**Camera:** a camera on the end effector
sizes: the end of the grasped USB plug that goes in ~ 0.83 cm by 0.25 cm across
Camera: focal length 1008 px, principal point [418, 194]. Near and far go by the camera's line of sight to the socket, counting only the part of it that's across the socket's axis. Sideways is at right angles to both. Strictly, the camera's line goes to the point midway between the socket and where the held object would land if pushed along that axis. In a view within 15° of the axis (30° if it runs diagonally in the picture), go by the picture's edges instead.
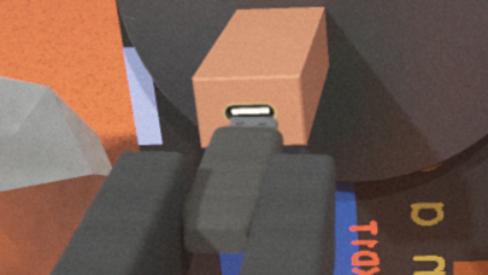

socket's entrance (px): [249, 112]
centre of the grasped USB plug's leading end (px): [253, 123]
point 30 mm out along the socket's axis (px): [218, 182]
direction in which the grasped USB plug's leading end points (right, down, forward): [-0.02, -0.44, 0.90]
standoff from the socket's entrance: 13.3 mm
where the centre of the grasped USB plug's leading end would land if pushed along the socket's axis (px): [265, 96]
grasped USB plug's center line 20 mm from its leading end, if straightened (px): [232, 172]
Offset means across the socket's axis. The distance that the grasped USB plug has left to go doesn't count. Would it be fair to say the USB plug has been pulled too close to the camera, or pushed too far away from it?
pulled
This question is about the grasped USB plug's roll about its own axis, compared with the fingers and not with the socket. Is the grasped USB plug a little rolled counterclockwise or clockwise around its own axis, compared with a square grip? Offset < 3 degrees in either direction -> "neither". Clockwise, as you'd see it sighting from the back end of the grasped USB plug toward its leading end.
neither
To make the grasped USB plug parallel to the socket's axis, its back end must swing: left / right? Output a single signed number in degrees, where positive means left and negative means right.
+2
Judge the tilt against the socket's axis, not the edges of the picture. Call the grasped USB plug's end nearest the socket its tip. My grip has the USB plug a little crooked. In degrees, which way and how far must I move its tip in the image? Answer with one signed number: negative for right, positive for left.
-2°
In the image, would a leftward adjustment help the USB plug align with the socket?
Yes
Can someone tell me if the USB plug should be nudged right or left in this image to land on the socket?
It should be nudged left.
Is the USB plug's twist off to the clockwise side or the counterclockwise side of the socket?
clockwise
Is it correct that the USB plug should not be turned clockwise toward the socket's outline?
Yes
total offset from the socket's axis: 4.4 mm
